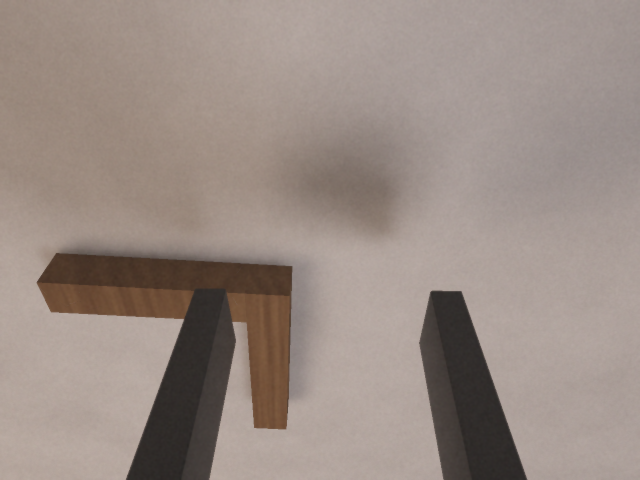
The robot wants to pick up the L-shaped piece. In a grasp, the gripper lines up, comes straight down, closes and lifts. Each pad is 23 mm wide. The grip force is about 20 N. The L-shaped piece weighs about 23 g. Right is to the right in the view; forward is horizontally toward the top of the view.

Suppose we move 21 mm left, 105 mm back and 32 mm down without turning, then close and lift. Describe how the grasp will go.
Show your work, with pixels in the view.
Open fingertips: (225, 408) and (336, 410)
Their height above the table: 9 mm
Way in: clear.
The fingers overlap it by 6 mm from their tips.
Width at the pads: 15 mm
Once gripped, the pads press on it head-on.
Weight: about 23 g
Center of mass: (223, 329), 59 mm horizontally from the middle of where it's gripped
The pads can hold that.
Answer: It's held firmly, and lifts cleanly.
